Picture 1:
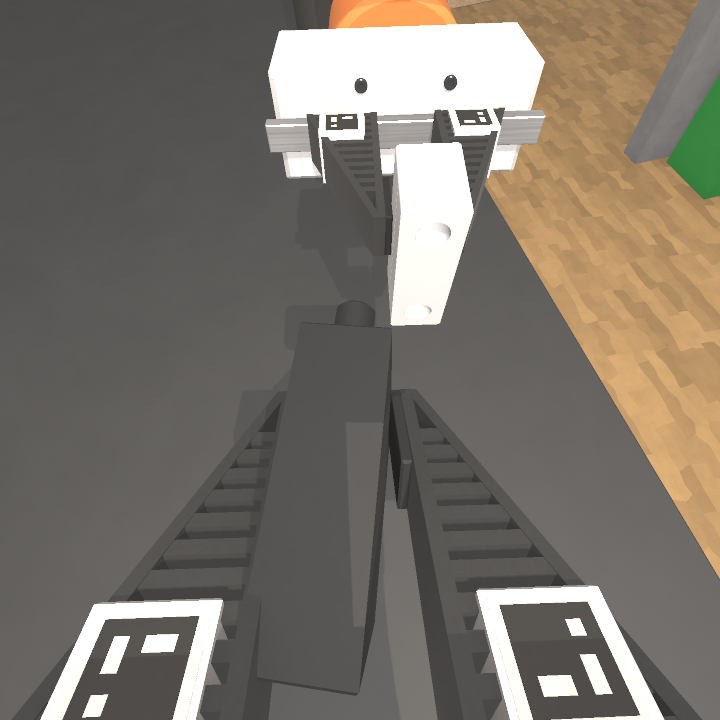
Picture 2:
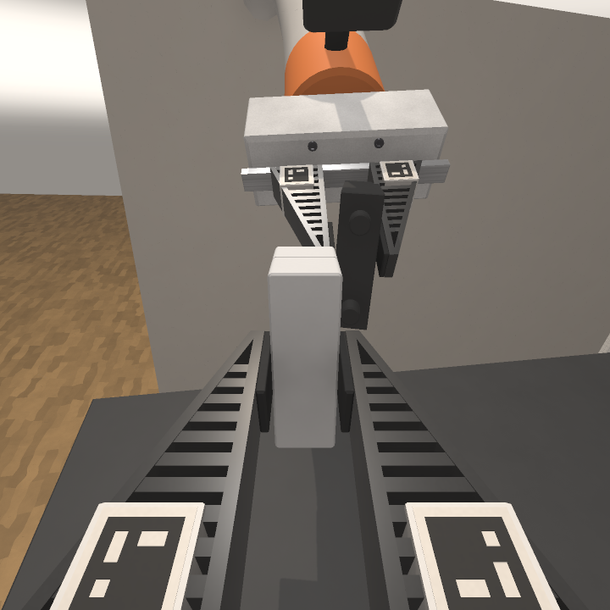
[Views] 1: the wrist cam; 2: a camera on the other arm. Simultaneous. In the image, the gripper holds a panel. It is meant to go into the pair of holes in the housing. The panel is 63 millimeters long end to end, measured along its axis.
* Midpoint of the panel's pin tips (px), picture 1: (361, 349)
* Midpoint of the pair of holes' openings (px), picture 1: (424, 278)
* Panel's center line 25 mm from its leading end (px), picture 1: (349, 447)
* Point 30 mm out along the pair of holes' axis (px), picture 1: (434, 369)
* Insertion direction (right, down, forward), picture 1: [-0.02, -0.90, 0.43]
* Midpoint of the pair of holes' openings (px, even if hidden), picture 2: (305, 329)
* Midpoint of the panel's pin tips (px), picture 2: (354, 273)
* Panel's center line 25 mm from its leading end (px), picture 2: (355, 256)
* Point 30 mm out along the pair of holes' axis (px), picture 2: (305, 294)
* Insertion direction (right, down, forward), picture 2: [0.00, 0.41, -0.91]
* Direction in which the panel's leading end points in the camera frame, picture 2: [-0.13, 0.40, -0.91]
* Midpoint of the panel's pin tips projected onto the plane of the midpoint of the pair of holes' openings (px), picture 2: (366, 303)
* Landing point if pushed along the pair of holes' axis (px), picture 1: (359, 260)
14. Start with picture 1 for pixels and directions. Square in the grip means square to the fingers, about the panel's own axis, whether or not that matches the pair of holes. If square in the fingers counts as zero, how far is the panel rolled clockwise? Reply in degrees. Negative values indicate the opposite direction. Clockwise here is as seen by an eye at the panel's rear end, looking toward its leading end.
-5
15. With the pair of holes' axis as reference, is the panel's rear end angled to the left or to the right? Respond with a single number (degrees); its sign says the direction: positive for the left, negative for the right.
8
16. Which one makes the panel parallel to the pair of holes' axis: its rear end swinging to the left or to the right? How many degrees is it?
8 degrees right
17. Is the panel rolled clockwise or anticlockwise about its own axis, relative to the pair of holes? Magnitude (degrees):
3 degrees anticlockwise
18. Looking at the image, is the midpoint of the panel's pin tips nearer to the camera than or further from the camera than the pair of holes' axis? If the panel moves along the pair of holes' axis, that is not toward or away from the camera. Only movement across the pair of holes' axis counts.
Nearer
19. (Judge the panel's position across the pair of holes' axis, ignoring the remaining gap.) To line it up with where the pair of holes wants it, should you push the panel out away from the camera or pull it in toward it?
Push out
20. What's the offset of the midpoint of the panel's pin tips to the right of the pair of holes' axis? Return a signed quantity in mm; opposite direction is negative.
-18.4
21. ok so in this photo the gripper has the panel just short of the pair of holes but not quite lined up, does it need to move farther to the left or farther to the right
farther to the right
